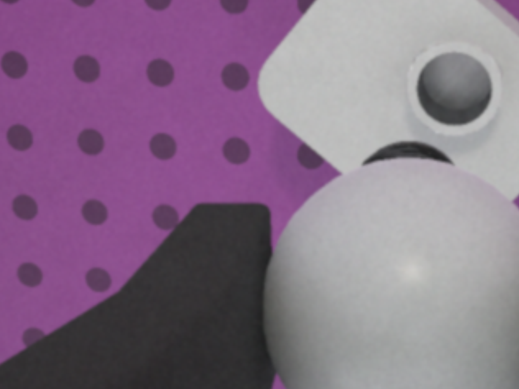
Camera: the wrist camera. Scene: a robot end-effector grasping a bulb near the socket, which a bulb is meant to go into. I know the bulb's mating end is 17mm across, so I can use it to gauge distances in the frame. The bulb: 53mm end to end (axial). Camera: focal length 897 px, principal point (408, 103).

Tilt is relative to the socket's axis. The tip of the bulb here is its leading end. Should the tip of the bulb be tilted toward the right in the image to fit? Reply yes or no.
yes
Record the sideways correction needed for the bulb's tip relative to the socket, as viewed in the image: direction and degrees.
Right, 6.1°
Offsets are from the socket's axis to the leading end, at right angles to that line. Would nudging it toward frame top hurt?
Yes
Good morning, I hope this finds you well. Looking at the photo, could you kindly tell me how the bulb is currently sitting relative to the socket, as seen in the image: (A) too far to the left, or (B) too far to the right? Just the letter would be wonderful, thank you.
A
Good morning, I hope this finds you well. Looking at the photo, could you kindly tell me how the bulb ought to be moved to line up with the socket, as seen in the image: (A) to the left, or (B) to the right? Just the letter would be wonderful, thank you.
B
